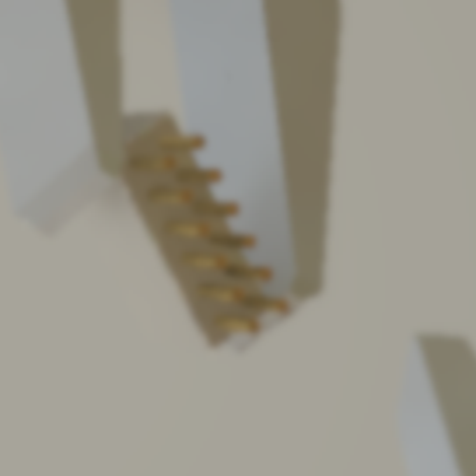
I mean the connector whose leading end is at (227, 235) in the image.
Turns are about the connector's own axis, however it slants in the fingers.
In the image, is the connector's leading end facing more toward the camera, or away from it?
Toward

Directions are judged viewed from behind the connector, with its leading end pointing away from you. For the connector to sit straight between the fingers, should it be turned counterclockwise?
No
